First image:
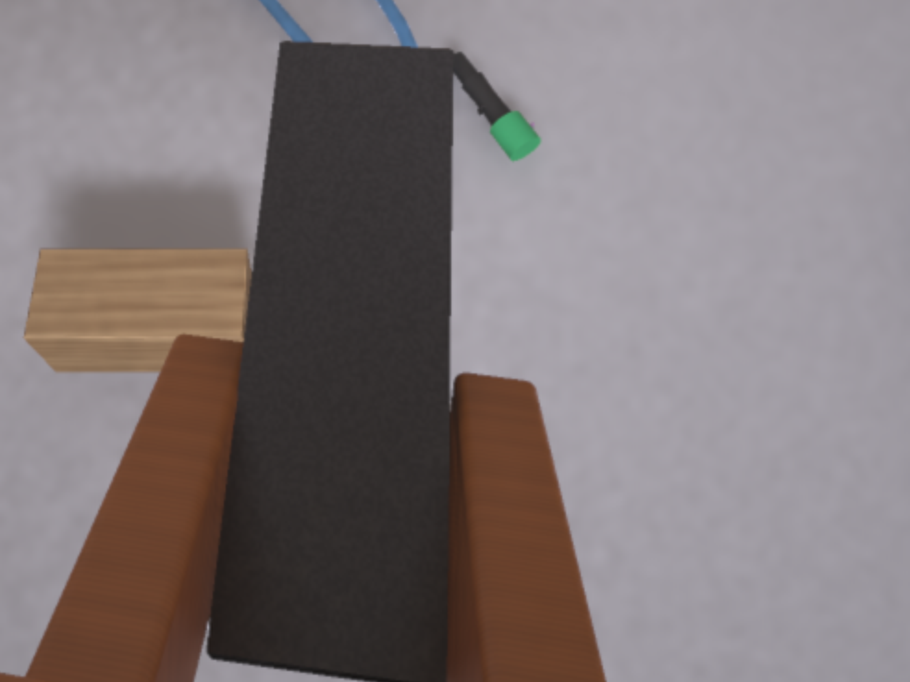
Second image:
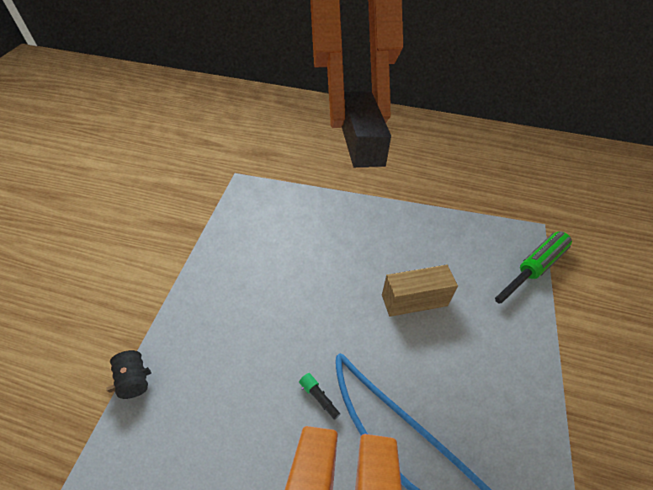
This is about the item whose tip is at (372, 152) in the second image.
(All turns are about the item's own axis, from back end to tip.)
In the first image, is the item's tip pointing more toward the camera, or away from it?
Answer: away
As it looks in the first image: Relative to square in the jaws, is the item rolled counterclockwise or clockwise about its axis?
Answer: counterclockwise
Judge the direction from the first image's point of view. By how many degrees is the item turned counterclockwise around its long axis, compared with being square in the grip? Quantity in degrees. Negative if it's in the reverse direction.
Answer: 2
